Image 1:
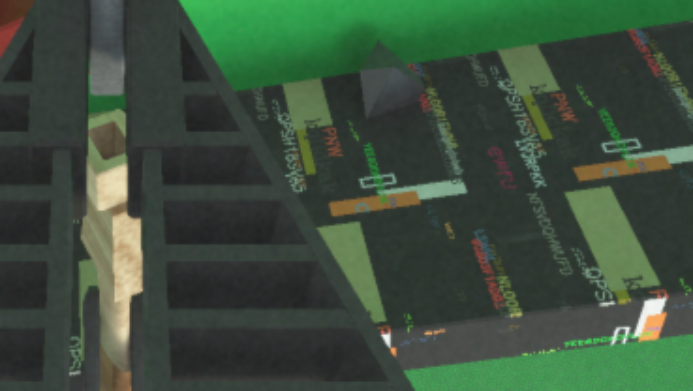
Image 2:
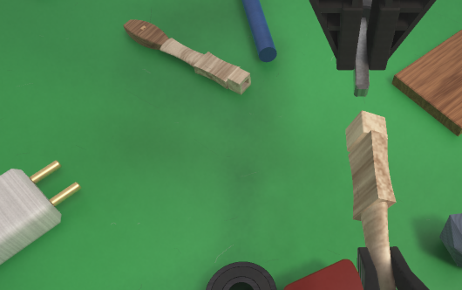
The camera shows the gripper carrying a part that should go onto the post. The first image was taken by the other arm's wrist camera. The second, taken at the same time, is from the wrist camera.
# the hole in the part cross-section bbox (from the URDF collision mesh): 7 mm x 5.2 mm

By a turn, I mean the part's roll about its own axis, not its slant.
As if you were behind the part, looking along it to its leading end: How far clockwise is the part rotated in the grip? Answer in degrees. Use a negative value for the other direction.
+24.9
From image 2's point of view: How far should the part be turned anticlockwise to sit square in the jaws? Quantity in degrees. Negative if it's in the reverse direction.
+24.9
